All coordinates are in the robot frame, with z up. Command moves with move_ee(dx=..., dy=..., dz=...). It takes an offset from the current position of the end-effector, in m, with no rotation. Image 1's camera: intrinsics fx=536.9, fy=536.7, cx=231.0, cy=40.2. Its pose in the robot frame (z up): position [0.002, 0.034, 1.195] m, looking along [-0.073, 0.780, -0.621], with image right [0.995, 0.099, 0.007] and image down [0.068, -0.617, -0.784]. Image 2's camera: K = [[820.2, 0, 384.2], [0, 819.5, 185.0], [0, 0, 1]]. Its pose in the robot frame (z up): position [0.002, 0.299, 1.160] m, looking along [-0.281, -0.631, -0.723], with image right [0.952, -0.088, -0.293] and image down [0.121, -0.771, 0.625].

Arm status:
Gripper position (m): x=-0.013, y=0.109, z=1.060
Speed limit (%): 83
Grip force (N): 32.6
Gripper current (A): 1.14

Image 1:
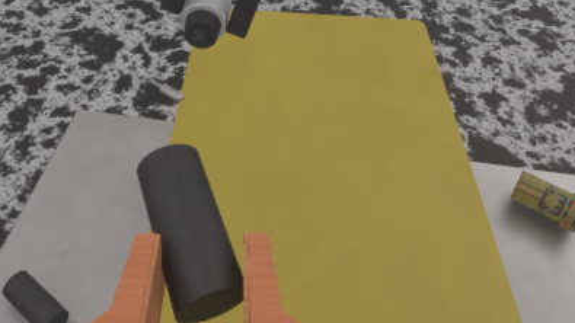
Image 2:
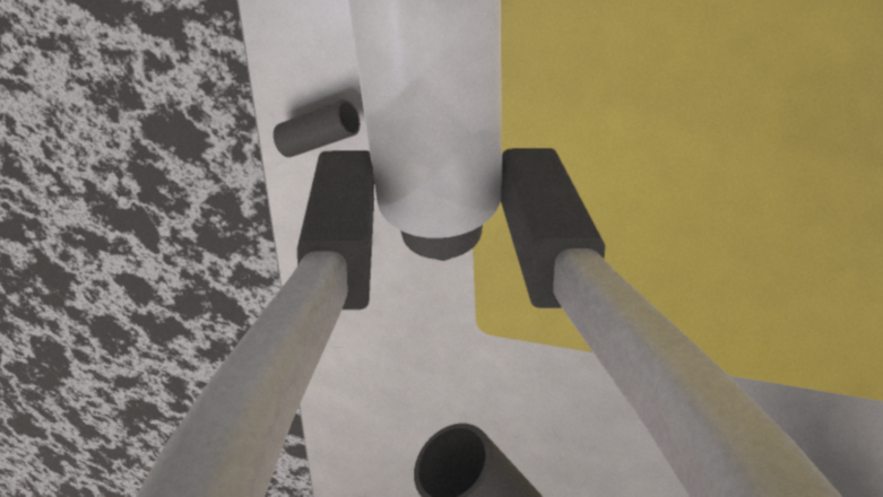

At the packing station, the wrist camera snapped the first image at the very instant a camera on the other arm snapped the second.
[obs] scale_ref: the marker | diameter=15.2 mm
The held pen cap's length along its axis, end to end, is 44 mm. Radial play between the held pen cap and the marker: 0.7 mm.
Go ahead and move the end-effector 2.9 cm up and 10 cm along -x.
move_ee(dx=-0.100, dy=0.000, dz=0.029)

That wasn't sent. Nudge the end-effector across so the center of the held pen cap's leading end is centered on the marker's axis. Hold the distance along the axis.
move_ee(dx=0.000, dy=0.000, dz=-0.005)

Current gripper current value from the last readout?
1.14 A
